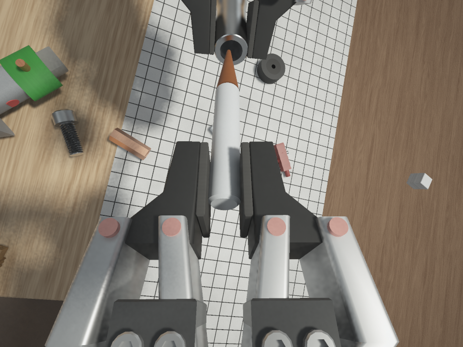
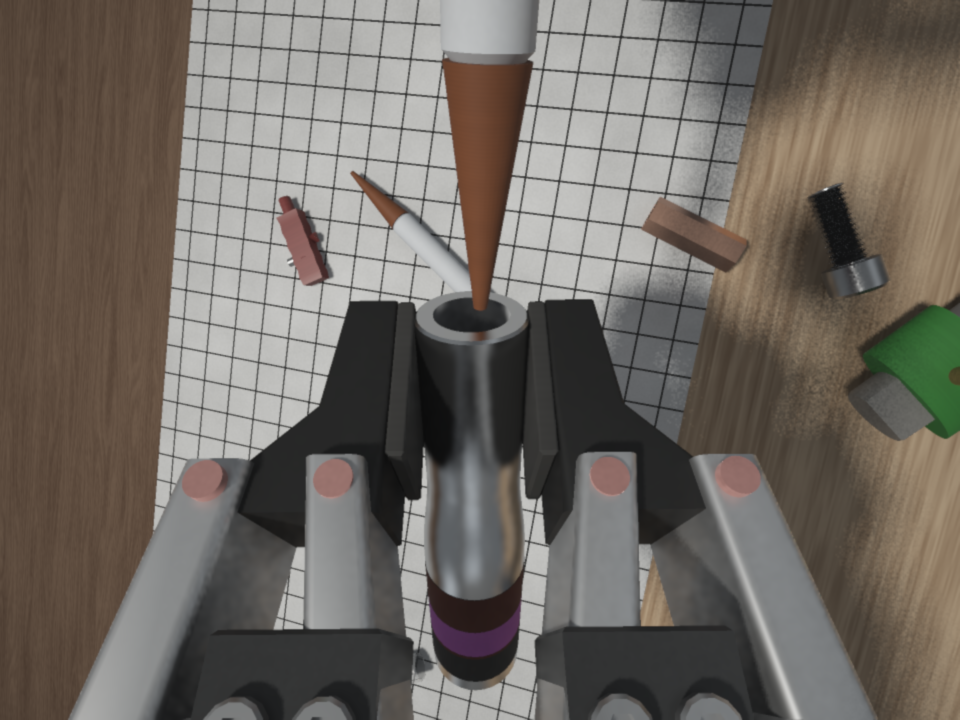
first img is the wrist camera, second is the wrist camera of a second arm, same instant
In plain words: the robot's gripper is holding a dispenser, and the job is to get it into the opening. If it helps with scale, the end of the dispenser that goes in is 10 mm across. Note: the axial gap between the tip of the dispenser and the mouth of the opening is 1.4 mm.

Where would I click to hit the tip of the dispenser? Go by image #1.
x=228, y=51
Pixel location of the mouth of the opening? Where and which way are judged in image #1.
x=231, y=51
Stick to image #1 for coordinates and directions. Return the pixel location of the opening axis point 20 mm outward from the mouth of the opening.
x=231, y=77
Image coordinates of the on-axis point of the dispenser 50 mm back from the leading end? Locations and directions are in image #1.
x=226, y=124
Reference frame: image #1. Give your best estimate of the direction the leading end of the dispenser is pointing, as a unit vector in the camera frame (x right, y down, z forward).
[0.01, -0.84, 0.55]
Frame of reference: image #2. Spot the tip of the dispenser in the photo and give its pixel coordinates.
x=480, y=306
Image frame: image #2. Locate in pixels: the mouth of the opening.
x=471, y=313
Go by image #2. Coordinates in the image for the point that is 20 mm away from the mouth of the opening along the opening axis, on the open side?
x=469, y=170
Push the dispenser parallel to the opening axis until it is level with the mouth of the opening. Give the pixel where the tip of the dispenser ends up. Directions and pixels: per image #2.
x=480, y=315
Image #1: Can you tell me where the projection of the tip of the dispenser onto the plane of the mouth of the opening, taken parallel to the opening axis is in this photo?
x=228, y=49
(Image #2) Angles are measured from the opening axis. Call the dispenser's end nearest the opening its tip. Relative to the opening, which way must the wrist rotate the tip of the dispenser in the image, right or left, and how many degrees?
Right, 2 degrees
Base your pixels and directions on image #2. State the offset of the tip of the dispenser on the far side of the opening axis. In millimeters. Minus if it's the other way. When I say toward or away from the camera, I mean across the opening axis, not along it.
-1
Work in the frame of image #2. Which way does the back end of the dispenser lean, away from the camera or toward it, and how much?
Toward the camera, 3 degrees.
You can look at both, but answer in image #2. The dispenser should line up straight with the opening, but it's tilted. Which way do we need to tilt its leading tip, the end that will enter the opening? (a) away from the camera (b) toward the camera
b
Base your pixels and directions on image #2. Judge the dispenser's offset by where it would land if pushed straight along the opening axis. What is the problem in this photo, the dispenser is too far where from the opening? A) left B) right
B
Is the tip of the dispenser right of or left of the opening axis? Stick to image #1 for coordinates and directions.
Left
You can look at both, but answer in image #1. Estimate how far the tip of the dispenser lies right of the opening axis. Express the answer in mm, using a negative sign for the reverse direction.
-1
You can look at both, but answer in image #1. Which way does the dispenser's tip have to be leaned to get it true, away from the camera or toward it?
Toward
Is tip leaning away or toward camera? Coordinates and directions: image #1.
away
